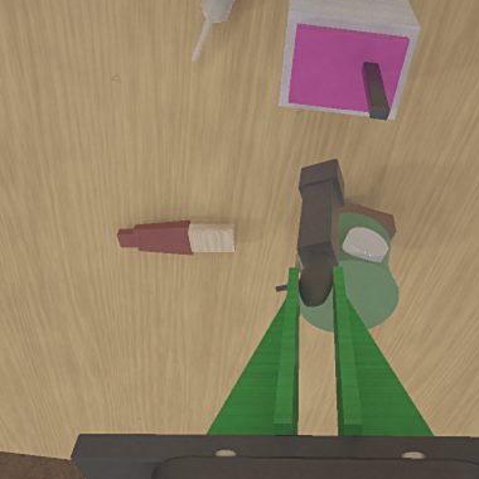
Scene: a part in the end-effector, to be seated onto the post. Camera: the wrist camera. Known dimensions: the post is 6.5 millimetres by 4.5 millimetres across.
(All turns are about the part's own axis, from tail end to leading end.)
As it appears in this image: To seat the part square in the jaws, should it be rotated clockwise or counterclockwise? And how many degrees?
15 degrees clockwise
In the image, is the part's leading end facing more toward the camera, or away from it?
Away
